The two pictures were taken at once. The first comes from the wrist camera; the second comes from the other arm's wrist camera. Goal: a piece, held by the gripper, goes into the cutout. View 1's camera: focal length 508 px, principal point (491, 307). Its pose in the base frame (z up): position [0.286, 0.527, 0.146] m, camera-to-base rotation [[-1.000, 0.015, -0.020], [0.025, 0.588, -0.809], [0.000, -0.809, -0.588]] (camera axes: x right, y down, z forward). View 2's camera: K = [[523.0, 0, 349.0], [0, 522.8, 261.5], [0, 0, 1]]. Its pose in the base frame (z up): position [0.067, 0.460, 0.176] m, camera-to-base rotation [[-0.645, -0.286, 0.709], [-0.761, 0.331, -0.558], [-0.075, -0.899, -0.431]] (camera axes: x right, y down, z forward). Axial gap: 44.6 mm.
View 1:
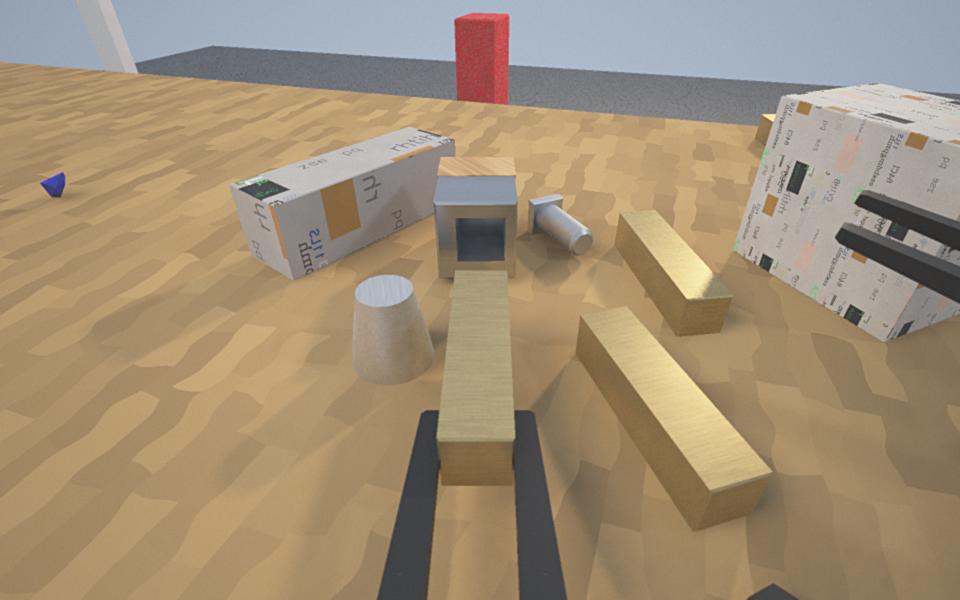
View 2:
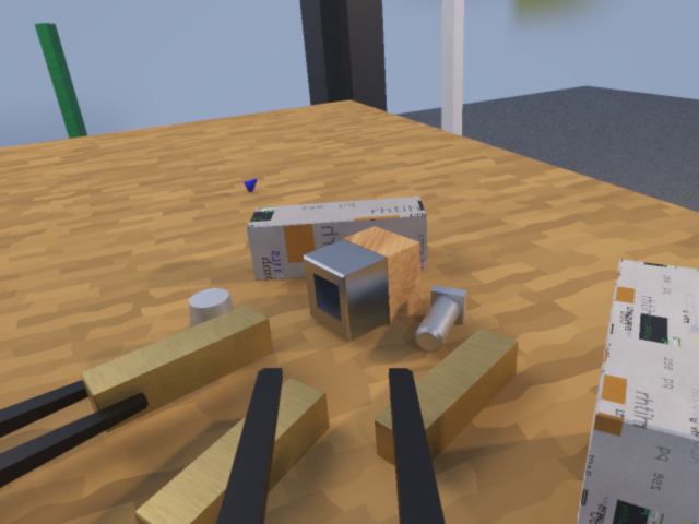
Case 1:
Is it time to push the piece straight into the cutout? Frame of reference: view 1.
Yes. It's lined up and straight, so slide it straight in.
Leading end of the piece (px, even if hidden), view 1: (481, 291)
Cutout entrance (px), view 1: (480, 240)
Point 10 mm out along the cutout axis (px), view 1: (480, 250)
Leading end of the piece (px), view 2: (261, 327)
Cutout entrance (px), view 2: (327, 297)
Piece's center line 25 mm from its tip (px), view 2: (219, 346)
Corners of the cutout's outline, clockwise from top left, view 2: (313, 272), (338, 285), (341, 322), (317, 307)
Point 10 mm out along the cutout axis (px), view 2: (313, 303)
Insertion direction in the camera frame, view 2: [0.77, -0.33, 0.55]
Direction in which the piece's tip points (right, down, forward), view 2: [0.78, -0.32, 0.54]
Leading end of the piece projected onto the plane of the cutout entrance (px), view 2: (327, 297)
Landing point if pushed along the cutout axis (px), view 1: (482, 239)
